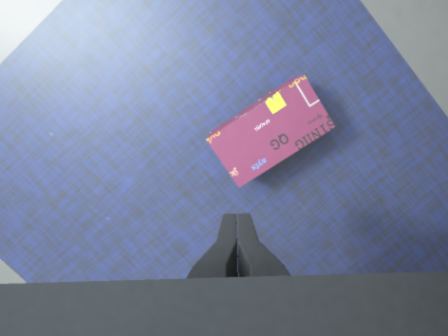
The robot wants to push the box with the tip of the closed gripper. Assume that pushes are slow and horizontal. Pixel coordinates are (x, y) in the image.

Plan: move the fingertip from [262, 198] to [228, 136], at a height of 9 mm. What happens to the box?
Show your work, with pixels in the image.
In the image, it goes mostly up.
The center of mass is at [267, 129].
The push's line passes left of the center of mass.
Pushing up, left of the center of mass, turns it clockwise.
Answer: It slides, and turns clockwise by about 50° (seen from above).
